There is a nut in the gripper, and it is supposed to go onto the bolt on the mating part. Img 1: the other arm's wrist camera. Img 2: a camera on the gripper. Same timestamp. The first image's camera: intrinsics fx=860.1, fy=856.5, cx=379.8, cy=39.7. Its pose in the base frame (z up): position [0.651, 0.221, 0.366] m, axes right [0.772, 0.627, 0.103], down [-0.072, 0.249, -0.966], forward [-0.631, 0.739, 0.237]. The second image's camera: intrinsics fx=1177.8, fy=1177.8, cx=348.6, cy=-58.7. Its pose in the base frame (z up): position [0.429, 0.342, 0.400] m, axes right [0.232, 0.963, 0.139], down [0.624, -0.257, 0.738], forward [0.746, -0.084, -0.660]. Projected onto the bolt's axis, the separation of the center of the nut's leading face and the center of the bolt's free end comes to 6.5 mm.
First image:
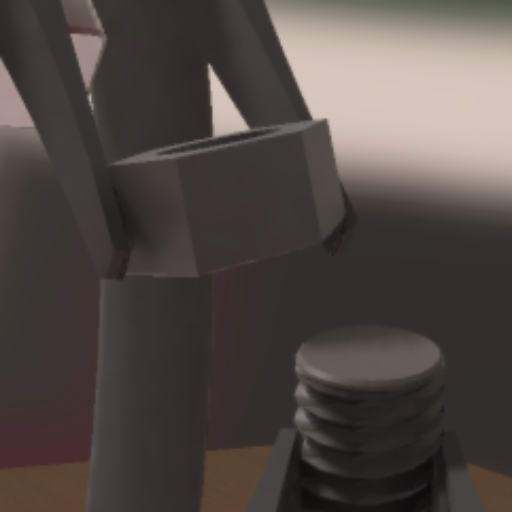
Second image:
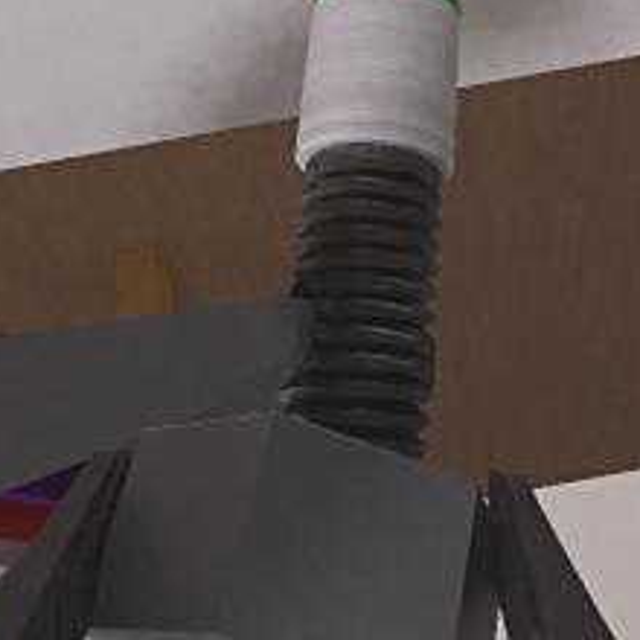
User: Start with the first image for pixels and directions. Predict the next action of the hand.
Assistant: Tilt the nut's rear end 12° right and 4° toward the camera, pivoting on its leading end. Move the nut 19.0 mm right and 28.3 mm toward the camera. Then slide it straight on.
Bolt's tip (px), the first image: (370, 350)
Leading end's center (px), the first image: (239, 244)
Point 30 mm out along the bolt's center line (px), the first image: (374, 122)
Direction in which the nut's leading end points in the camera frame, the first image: [0.19, 0.98, -0.02]
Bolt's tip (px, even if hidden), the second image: (348, 474)
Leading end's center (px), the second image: (327, 490)
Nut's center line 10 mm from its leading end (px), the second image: (300, 605)
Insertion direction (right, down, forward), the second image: [0.09, -0.84, 0.53]
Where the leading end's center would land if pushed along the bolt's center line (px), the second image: (333, 418)
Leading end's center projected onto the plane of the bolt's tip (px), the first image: (238, 284)
